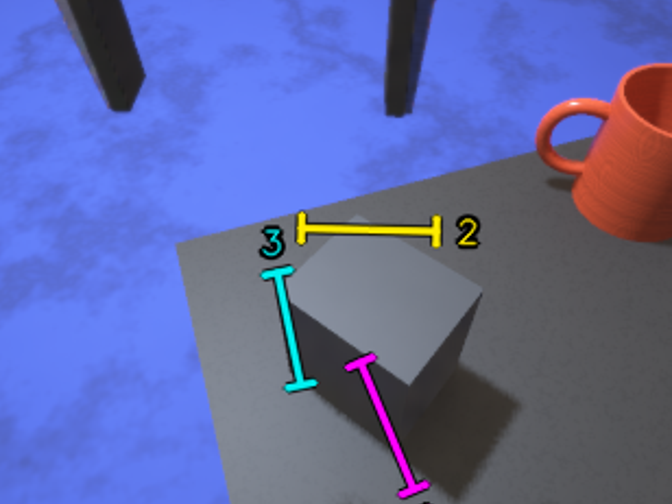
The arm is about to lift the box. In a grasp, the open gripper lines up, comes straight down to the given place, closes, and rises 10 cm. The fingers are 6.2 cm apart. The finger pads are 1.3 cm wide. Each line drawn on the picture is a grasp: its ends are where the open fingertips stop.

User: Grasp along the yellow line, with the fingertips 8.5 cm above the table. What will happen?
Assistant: The fingers miss it, and close on air.
